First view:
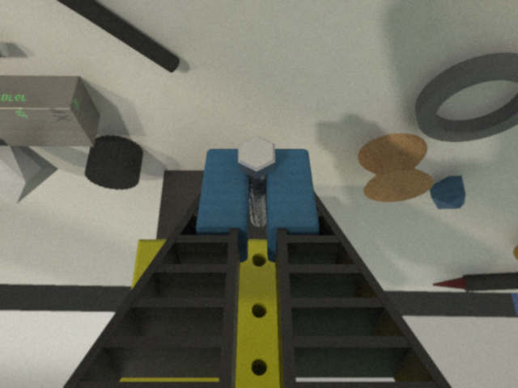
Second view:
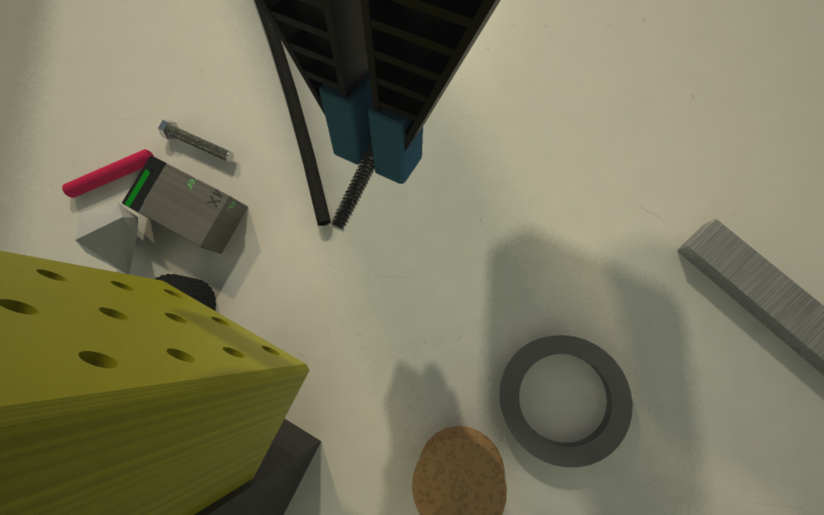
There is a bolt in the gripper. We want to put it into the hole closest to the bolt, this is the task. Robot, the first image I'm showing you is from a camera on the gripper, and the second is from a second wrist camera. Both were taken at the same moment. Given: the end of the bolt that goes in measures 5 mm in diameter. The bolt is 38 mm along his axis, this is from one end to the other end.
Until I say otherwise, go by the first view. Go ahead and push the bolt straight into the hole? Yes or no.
Yes. It's lined up and straight, so guide it straight in.

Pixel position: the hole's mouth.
(259, 259)

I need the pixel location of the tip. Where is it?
(259, 219)

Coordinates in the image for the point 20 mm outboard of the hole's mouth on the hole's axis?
(259, 240)

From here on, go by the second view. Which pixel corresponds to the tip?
(336, 228)

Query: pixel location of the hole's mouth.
(270, 350)

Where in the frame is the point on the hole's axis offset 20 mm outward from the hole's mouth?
(305, 285)

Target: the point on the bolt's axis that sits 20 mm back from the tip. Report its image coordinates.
(367, 166)

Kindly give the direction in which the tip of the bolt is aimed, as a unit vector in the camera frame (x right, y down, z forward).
[-0.43, 0.90, -0.08]

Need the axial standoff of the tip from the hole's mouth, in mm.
37.8 mm

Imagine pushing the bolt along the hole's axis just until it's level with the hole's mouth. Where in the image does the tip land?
(270, 350)

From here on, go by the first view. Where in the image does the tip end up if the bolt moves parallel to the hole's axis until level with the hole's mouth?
(259, 259)
